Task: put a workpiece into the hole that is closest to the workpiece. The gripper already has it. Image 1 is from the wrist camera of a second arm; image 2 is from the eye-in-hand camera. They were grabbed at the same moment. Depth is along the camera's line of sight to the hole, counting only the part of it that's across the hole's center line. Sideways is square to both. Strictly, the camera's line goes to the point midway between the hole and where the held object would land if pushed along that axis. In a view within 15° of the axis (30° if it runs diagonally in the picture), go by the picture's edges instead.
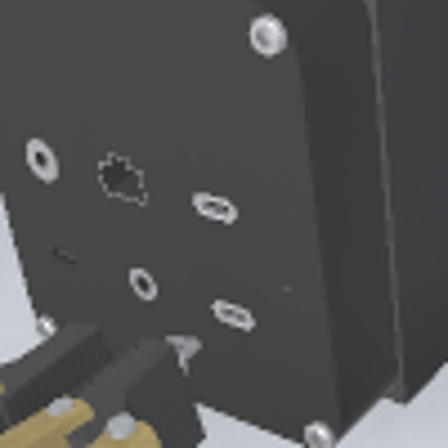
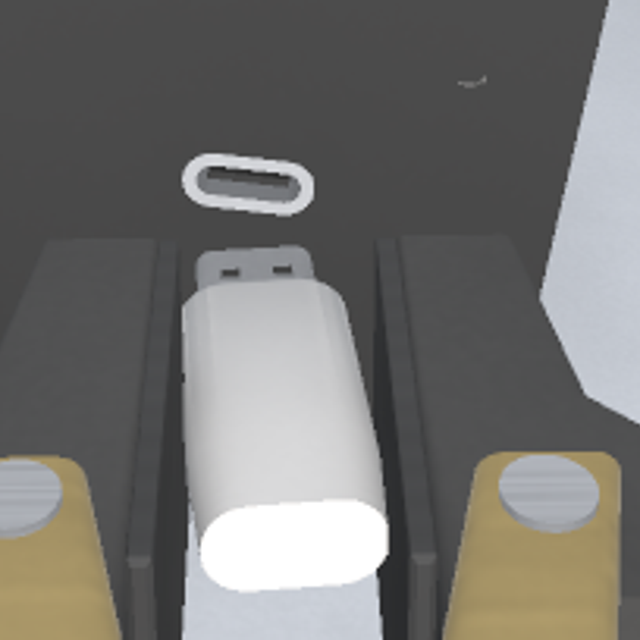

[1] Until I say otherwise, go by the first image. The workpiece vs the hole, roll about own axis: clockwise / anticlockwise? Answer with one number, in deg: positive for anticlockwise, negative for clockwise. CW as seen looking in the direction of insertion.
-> 8
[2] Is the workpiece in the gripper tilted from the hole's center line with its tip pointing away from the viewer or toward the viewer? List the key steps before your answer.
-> Tip at (185, 341)
10 mm back along its center line: (154, 367)
If it were straight, that would be at (152, 368)
The difference has a component of 2.4 px toward the viewer
At about 2.69 px/mm, that's 2.4 / 2.69 = 0.9 mm
Its back end leans asin(0.9 / 10) = 5° that way, so its tip points away from the viewer
Answer: Away
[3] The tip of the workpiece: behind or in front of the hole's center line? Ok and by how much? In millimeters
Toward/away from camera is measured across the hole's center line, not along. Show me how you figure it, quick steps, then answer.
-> The first image: tip at (185, 341), hole at (233, 314)
The second image: tip at (253, 261), hole at (248, 184)
Let g be the gap along the axis, d the offset away from the first image's camera, and s the offset downward in the first image
s ≈ -1.8 mm
In the first image it looks 10.8 mm out along the axis: 0.81 g + 0.59 d = 10.8
In the second image it looks 0.4 mm across the axis (right is positive): -0.81 d + 0.59 s = 0.4
Solving: g = 14.6 mm, d = -1.8 mm
Answer: In front, 1.8 mm
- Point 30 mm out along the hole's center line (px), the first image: (136, 393)
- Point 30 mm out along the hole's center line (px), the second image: (244, 432)
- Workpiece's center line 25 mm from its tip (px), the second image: (287, 496)
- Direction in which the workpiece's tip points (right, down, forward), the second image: [-0.09, -0.33, 0.94]
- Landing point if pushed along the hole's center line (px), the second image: (254, 156)
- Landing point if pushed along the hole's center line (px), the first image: (231, 304)
